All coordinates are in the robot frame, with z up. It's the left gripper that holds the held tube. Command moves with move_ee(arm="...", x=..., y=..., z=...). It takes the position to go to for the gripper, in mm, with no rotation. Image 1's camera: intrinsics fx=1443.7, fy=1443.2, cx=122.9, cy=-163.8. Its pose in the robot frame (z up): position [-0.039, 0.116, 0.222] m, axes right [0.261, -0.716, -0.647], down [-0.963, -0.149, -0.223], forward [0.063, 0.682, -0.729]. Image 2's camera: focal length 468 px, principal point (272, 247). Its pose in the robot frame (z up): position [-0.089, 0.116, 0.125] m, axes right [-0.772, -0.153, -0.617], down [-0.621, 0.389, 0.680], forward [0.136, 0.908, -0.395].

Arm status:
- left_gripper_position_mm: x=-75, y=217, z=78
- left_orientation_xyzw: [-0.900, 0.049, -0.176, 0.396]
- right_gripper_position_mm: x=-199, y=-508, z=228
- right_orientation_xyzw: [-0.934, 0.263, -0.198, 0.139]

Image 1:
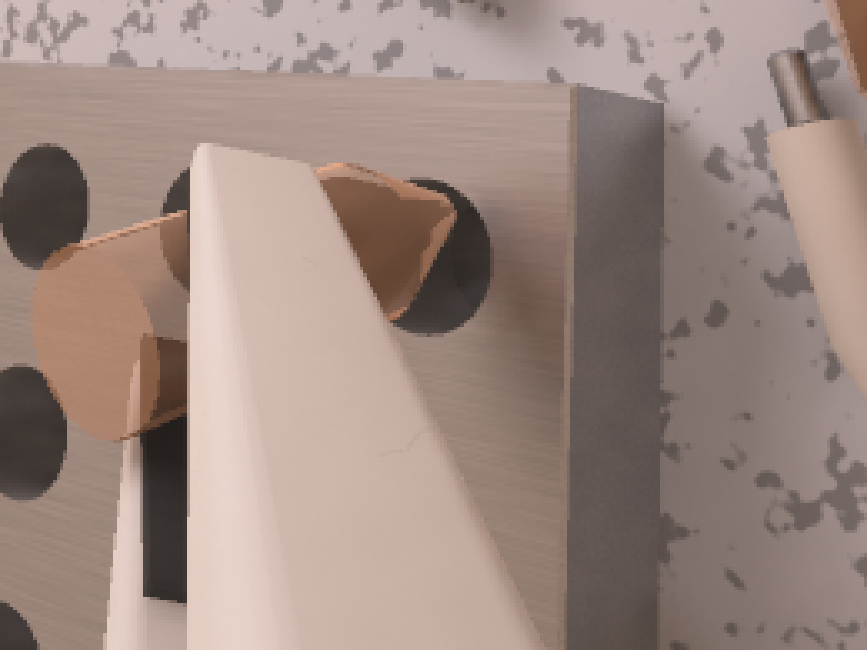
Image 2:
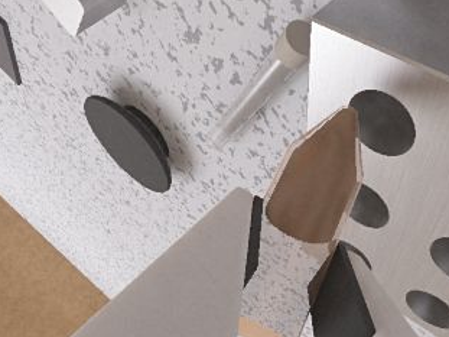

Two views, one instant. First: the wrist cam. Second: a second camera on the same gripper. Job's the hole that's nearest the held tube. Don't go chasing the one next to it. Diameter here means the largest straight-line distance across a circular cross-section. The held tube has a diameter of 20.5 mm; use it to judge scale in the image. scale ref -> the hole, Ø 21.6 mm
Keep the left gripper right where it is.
move_ee(arm="left", x=-75, y=217, z=78)

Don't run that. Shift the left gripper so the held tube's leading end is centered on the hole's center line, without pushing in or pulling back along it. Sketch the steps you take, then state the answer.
Now at x=-75, y=217, z=78
Move by x=-8, y=5, z=0
x: -75 - 8 = -83
y: 217 + 5 = 222
z: 78 + 0 = 78
Answer: move_ee(arm="left", x=-83, y=222, z=78)

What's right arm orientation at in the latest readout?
[-0.934, 0.263, -0.198, 0.139]
